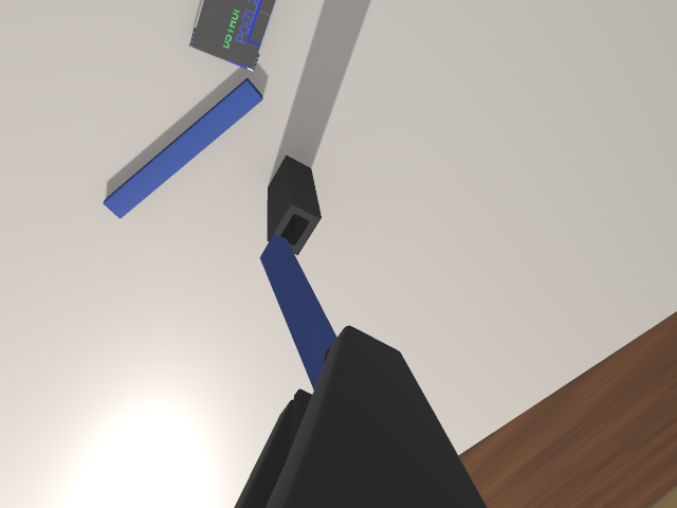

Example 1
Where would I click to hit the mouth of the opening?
(294, 230)
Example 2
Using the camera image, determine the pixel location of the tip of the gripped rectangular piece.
(273, 248)
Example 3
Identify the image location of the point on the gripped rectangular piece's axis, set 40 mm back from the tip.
(320, 351)
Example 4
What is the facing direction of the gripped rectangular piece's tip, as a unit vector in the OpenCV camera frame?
[-0.32, -0.49, 0.81]
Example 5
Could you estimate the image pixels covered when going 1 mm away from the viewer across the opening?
3.4
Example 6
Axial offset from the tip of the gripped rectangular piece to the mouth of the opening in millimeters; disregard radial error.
11.6 mm
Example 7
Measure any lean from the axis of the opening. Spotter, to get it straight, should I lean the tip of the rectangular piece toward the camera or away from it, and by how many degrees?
Away from the camera, 3°
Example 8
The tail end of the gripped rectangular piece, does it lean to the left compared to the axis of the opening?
No
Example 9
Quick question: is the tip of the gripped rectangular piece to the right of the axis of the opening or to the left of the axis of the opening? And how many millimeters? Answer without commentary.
Left, 5.7 mm
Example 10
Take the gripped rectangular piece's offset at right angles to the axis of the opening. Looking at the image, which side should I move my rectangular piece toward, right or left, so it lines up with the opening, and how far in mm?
Right, 5.7 mm
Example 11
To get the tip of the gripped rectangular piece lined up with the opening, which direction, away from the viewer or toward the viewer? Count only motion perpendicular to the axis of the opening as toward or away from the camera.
Away
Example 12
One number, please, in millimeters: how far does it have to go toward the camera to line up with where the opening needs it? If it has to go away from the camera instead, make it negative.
-0.9 mm
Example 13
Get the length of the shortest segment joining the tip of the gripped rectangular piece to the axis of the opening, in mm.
5.7 mm
